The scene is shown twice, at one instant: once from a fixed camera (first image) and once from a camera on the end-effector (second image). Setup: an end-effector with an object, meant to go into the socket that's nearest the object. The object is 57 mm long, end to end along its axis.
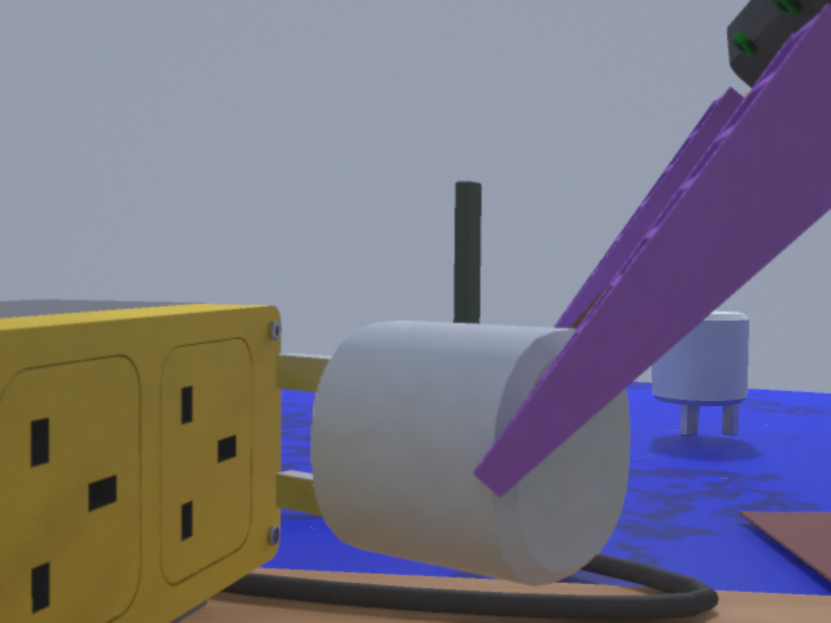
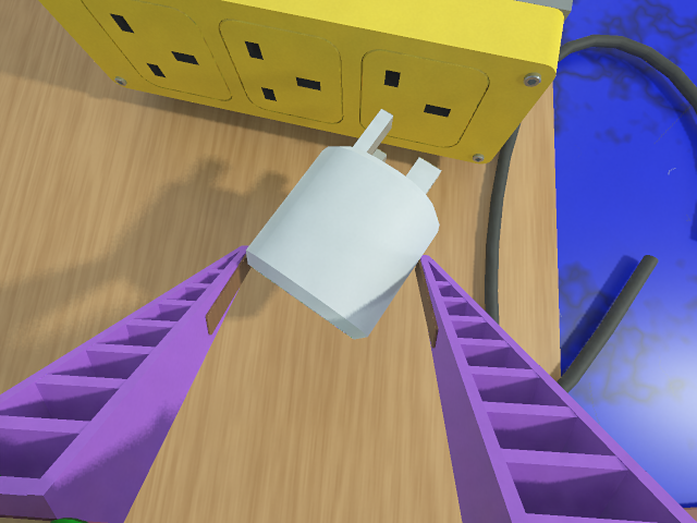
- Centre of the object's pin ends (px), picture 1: (316, 423)
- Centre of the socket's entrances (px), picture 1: (209, 454)
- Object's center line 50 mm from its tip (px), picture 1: (540, 452)
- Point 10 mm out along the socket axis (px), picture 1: (256, 457)
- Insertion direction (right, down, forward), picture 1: [-0.96, -0.02, 0.28]
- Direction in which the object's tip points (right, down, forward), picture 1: [-0.79, -0.03, 0.61]
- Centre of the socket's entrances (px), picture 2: (415, 106)
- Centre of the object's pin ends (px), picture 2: (409, 153)
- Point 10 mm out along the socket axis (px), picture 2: (409, 131)
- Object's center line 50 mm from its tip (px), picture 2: (316, 282)
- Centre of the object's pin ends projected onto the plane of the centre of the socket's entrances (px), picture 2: (423, 93)
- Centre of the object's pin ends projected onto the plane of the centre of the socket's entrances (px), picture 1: (213, 417)

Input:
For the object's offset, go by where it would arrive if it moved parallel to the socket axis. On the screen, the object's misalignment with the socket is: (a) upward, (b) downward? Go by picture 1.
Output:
(a) upward

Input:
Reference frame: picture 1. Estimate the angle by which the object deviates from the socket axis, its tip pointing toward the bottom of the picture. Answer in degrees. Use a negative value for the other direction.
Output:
-3

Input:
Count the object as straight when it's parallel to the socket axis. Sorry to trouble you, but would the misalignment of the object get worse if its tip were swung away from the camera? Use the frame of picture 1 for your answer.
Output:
Yes

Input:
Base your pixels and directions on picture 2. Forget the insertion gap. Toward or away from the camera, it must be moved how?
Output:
Away from the camera

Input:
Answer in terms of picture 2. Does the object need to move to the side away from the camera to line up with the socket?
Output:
Yes
